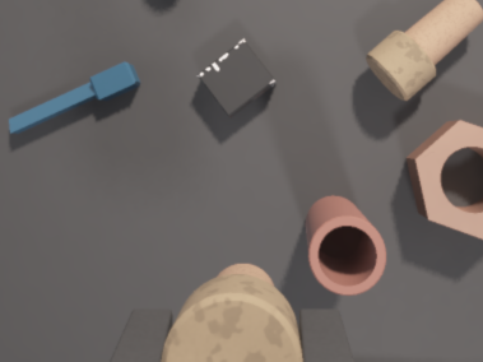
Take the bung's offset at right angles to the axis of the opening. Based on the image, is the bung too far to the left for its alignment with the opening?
Yes
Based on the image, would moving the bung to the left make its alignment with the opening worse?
Yes
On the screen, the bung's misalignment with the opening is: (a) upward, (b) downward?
(b) downward
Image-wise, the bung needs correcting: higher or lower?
Higher
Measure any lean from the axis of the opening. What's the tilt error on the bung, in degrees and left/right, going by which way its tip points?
2° left
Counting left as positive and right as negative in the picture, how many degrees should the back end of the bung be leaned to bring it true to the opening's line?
2°
